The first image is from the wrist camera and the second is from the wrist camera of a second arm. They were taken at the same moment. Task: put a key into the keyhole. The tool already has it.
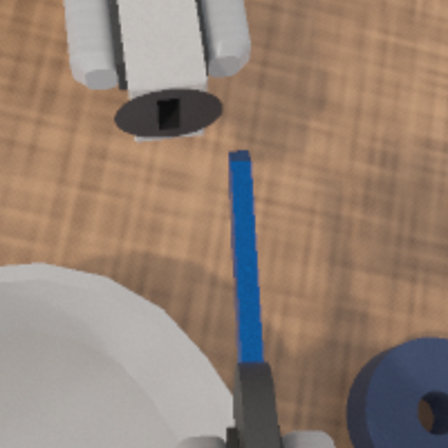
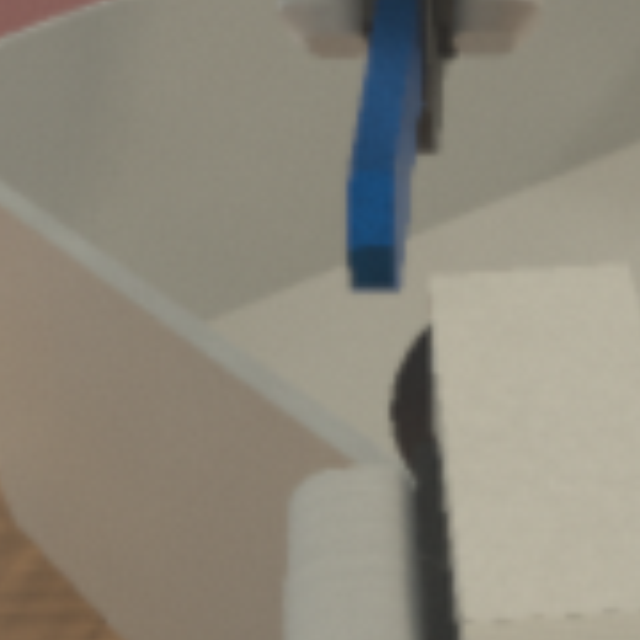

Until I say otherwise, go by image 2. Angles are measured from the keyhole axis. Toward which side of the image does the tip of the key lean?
Left

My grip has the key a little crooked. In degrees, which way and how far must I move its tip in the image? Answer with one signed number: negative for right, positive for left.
-6°

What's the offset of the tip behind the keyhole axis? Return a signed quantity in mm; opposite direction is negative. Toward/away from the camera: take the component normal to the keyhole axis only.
-4.6

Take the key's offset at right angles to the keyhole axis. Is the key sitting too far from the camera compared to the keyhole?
No

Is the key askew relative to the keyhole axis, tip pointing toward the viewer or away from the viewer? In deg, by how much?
away, 2°

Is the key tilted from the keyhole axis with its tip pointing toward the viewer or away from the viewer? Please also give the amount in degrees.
away, 2°
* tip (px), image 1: (238, 155)
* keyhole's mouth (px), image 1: (169, 114)
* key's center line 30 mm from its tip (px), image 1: (251, 383)
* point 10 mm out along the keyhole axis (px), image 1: (178, 181)
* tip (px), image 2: (371, 267)
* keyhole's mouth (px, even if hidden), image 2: (532, 407)
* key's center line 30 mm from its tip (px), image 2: (402, 42)
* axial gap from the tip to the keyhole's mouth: 8.9 mm
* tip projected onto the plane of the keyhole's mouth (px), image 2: (375, 348)
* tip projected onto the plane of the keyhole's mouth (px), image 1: (228, 94)
